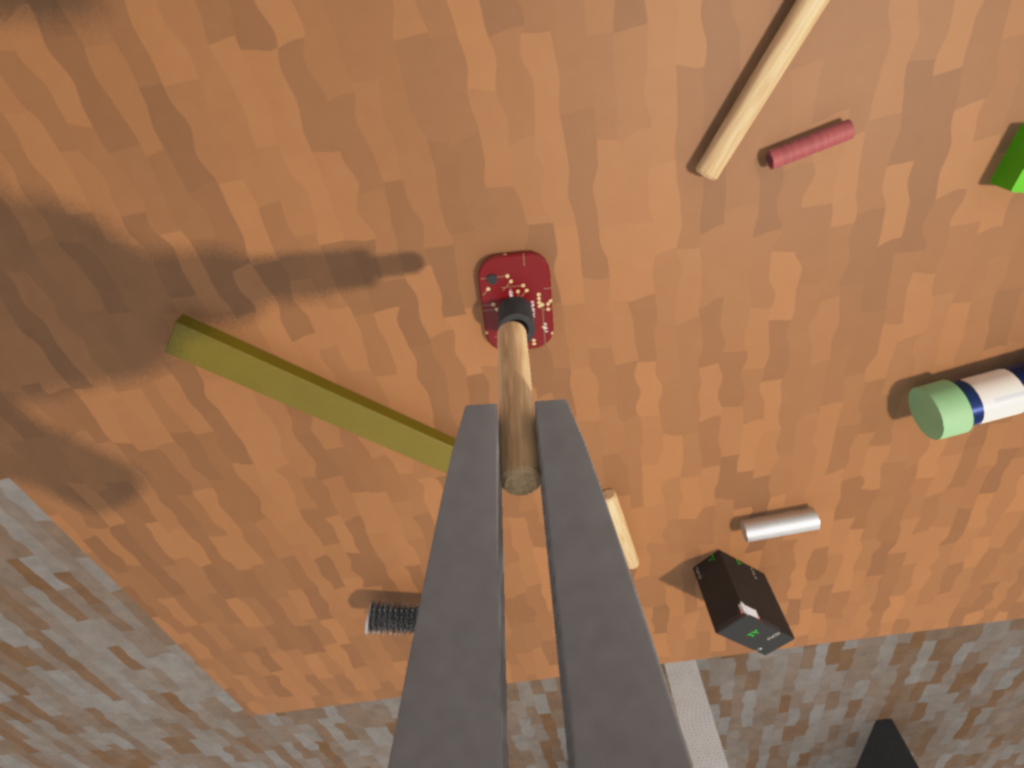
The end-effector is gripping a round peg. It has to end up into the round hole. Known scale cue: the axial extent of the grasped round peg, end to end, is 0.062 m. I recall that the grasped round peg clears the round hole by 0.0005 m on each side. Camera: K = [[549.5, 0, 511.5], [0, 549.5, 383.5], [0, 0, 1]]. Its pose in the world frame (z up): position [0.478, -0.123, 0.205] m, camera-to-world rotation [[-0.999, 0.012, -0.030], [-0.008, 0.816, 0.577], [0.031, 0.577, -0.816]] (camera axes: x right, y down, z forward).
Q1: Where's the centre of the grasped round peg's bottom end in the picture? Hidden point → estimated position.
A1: [511, 332]
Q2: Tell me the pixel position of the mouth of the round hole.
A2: [516, 330]
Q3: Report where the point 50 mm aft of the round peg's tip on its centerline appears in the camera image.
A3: [518, 444]
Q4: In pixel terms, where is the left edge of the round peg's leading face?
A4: [500, 333]
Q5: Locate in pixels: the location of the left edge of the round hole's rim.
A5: [504, 330]
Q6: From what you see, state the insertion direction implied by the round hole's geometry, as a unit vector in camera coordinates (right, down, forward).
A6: [-0.03, -0.58, 0.82]
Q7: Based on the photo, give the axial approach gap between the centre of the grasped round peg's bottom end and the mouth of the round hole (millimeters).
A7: 44 mm
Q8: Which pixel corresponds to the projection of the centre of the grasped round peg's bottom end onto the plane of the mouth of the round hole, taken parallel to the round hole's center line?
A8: [508, 272]
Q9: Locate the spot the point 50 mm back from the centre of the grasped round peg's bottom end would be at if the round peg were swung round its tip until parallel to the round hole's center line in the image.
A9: [518, 444]
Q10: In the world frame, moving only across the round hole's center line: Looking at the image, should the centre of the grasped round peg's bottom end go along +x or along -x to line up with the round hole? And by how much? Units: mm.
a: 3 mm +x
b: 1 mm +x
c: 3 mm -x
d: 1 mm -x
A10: c
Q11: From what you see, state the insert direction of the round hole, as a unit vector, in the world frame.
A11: [0.00, 0.00, -1.00]
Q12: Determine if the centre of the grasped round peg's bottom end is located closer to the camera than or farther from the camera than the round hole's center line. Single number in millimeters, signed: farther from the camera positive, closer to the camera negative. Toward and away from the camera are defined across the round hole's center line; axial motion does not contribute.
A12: -24
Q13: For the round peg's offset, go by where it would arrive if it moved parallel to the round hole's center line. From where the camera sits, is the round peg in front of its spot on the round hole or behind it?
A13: in front
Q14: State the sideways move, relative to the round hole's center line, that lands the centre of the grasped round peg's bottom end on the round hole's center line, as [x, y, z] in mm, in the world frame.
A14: [-3.4, 24.1, 0.0]
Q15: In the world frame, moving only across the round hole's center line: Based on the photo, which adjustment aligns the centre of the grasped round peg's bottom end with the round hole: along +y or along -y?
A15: +y
